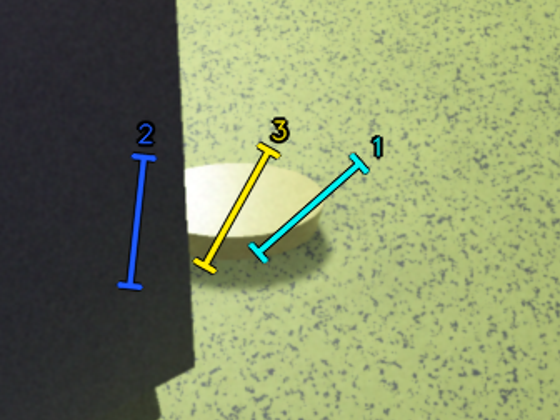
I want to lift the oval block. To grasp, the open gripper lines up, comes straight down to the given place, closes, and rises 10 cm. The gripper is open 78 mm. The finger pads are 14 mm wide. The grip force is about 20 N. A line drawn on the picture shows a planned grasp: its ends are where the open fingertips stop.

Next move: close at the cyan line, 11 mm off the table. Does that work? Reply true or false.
false
